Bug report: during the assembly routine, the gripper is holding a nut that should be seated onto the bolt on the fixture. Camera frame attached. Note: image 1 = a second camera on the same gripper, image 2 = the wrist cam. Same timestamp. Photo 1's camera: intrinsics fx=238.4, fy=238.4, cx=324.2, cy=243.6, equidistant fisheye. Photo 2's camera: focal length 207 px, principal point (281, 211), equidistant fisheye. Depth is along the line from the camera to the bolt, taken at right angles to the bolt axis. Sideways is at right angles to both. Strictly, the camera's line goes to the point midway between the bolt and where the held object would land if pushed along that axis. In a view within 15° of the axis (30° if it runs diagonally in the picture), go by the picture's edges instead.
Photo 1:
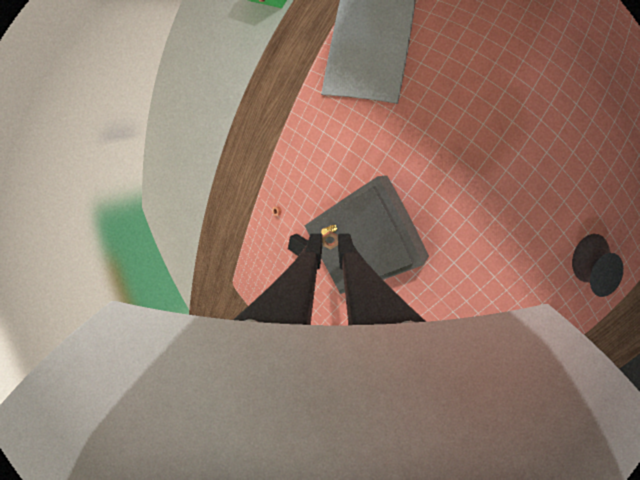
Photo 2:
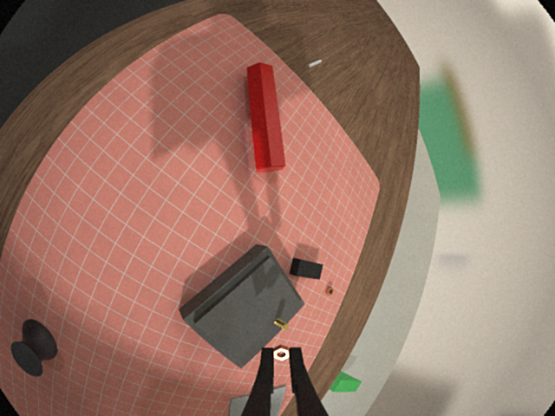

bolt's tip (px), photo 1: (324, 232)
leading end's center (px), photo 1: (330, 238)
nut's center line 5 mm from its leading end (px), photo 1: (330, 241)
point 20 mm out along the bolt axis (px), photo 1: (307, 239)
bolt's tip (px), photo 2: (286, 327)
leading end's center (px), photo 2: (281, 350)
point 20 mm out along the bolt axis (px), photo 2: (303, 337)
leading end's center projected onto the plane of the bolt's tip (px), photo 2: (266, 338)
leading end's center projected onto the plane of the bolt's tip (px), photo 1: (345, 231)
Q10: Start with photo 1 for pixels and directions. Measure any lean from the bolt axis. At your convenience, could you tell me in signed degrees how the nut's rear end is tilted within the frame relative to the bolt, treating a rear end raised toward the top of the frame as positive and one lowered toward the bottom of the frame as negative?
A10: -14°
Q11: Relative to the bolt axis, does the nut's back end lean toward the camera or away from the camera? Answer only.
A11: toward
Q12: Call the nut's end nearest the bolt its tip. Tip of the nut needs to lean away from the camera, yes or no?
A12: No
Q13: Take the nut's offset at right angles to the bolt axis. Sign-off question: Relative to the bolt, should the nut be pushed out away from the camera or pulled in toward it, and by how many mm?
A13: Out away from the camera, 18 mm
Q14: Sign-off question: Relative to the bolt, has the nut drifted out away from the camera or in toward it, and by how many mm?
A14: In toward the camera, 18 mm
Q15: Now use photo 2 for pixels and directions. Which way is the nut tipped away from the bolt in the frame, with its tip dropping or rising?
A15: rising
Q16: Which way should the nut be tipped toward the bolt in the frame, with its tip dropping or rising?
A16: dropping
